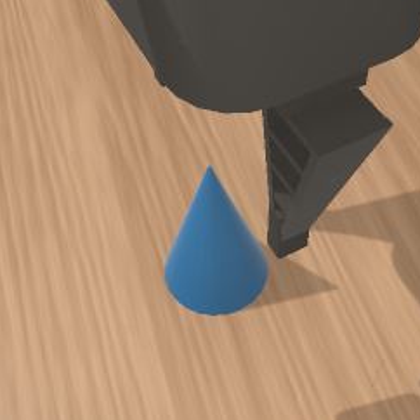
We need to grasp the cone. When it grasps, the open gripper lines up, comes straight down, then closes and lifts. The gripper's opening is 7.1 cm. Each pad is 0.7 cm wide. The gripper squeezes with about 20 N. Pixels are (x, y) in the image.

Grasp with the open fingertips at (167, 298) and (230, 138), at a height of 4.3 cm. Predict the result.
It's held firmly, and lifts cleanly.
